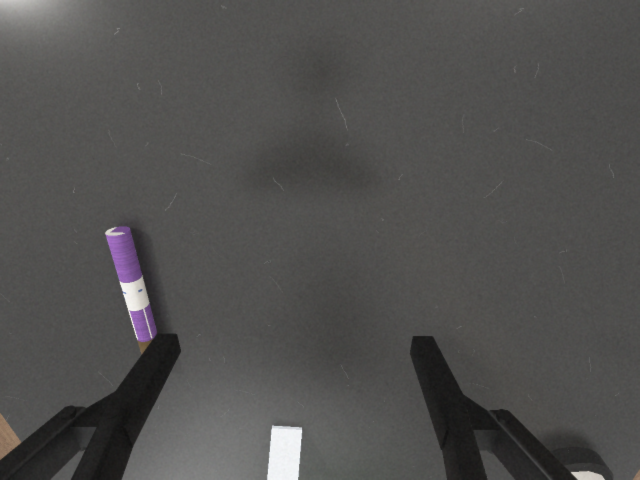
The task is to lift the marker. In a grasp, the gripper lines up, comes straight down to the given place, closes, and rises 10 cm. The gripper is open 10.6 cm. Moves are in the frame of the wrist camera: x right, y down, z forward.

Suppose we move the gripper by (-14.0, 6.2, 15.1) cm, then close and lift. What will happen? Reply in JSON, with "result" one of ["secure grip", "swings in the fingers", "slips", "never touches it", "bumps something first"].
{"result": "secure grip"}

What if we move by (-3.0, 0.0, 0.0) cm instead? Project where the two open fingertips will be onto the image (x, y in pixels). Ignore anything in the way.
(113, 342) and (345, 344)

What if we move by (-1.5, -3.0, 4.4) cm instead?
(184, 269) and (364, 271)

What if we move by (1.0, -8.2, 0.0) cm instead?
(200, 162) and (432, 165)

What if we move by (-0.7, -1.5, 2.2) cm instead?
(184, 300) and (386, 302)

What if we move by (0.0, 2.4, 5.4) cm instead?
(216, 355) and (387, 356)

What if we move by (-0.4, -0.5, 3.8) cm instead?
(199, 313) and (385, 315)
